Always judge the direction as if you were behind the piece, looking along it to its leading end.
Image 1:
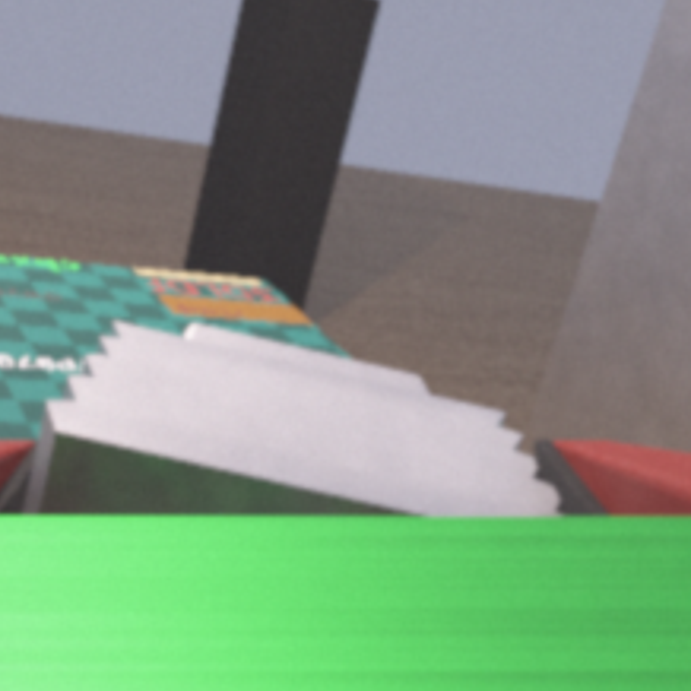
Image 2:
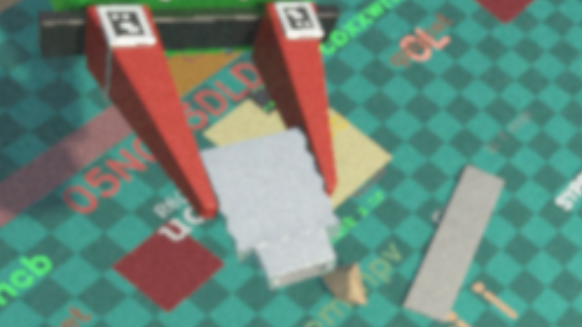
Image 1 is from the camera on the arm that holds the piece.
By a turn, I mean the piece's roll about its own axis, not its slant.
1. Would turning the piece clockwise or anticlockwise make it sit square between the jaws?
anticlockwise
